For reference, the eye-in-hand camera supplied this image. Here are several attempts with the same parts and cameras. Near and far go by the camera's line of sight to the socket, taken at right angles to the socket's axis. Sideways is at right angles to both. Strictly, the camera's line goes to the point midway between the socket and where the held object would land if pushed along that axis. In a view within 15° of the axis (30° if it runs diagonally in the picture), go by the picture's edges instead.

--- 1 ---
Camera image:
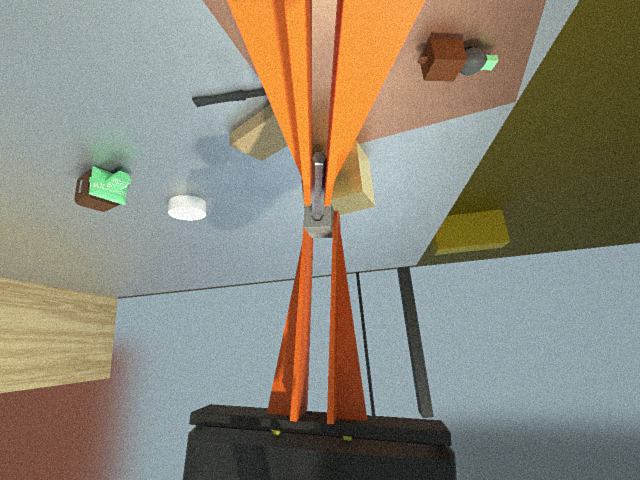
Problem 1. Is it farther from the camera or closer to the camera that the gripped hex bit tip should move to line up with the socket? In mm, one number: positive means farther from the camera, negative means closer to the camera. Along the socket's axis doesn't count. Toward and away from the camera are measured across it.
1.2
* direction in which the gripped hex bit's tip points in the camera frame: [-0.03, 0.26, 0.96]

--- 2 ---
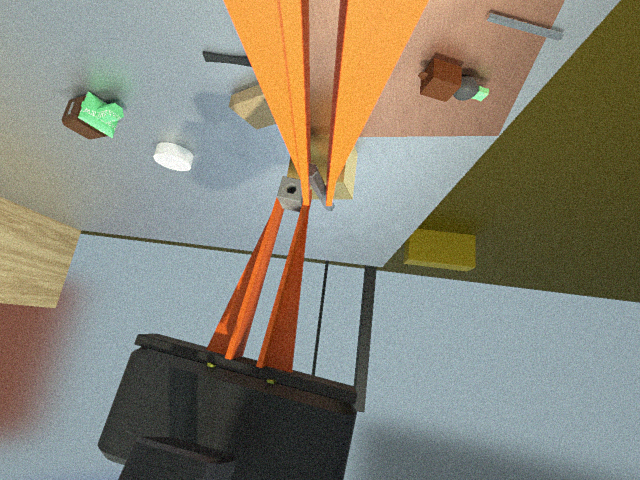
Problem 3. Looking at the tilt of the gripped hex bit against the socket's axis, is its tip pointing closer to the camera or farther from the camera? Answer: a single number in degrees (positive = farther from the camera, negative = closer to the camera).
4
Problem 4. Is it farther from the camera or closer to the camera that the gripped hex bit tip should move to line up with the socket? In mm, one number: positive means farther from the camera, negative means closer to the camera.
22.2
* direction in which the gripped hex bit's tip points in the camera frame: [0.14, 0.11, 0.98]

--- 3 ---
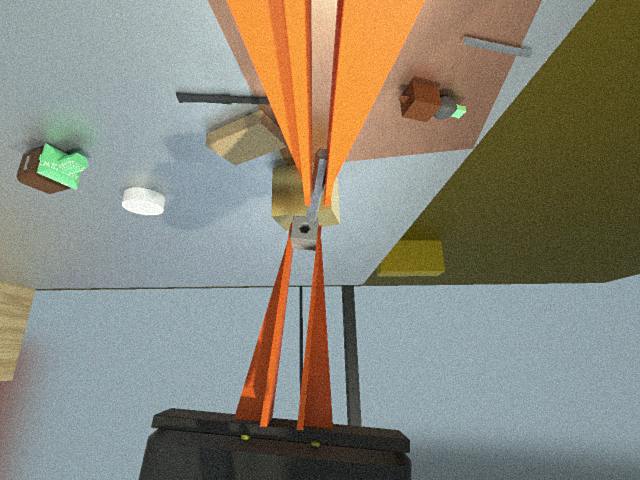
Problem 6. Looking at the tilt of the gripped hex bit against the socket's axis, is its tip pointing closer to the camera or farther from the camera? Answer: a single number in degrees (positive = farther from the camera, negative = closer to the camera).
-3
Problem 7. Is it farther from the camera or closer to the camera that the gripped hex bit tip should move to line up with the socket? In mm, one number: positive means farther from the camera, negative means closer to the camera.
-0.6
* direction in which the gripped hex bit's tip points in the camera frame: [-0.11, 0.32, 0.94]

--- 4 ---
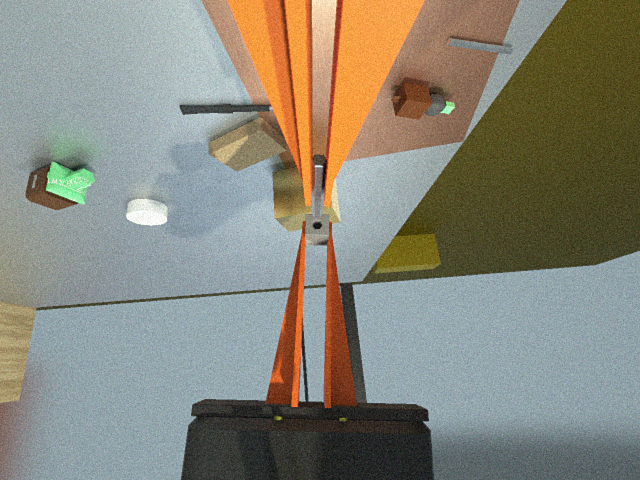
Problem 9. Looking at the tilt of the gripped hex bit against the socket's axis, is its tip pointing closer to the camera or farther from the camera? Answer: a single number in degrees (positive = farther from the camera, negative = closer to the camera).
2
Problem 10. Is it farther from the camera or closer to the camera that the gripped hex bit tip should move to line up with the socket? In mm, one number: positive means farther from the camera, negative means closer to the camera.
3.3
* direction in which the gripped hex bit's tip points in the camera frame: [-0.03, 0.23, 0.97]

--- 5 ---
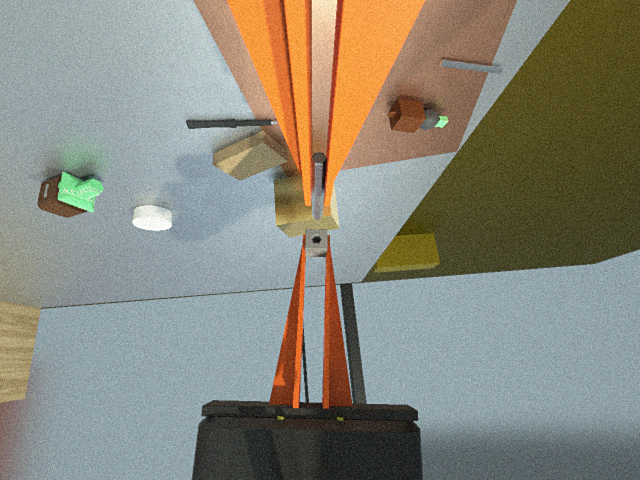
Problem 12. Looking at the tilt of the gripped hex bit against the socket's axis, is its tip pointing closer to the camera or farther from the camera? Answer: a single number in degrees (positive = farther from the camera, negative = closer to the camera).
0
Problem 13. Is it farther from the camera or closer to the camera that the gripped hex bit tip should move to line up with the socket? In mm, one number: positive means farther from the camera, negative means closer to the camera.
0.0
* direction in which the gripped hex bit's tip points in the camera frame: [-0.03, 0.26, 0.96]

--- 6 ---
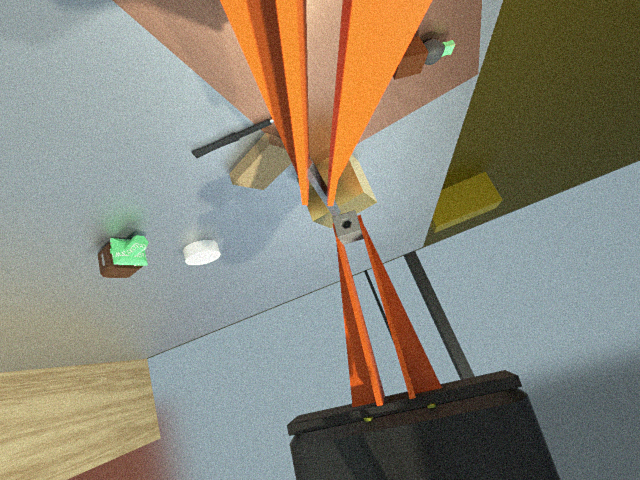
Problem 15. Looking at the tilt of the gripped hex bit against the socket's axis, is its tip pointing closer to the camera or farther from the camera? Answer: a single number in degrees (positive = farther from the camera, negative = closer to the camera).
-1
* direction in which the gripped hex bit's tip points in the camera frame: [0.21, 0.20, 0.96]

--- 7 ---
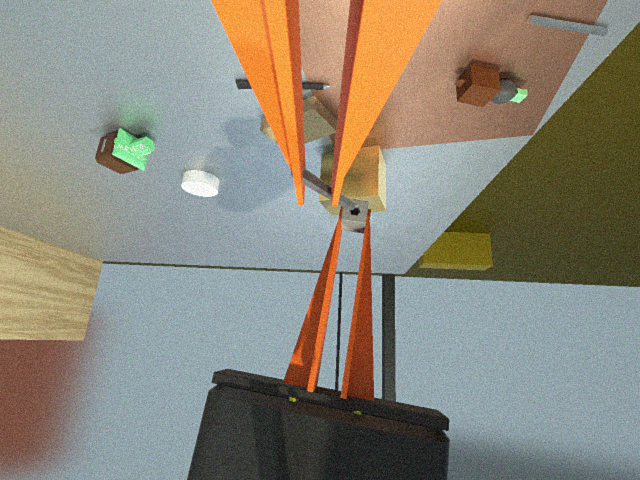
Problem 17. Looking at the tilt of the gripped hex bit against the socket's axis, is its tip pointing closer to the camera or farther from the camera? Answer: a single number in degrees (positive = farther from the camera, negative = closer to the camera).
7
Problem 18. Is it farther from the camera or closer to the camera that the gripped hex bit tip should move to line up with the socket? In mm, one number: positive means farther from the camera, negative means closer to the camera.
4.6
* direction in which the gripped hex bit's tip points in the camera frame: [0.40, 0.10, 0.91]

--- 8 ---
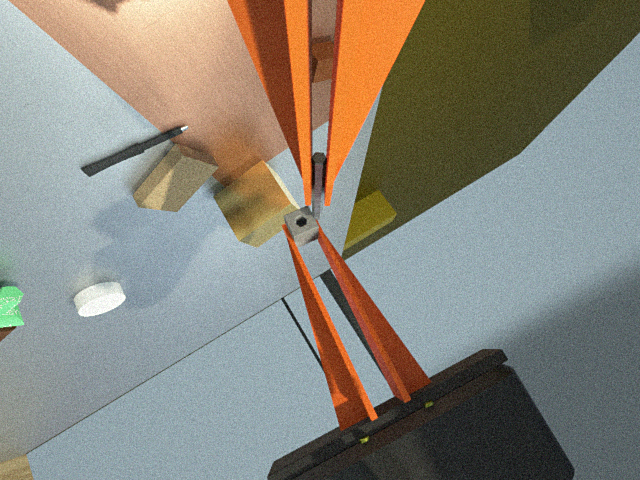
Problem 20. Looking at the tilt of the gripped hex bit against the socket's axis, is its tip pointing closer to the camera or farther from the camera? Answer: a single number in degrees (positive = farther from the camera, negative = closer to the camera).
0
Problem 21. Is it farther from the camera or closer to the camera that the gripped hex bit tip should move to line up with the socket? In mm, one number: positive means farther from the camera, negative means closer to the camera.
-1.8
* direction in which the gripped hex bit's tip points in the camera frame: [-0.03, 0.26, 0.96]
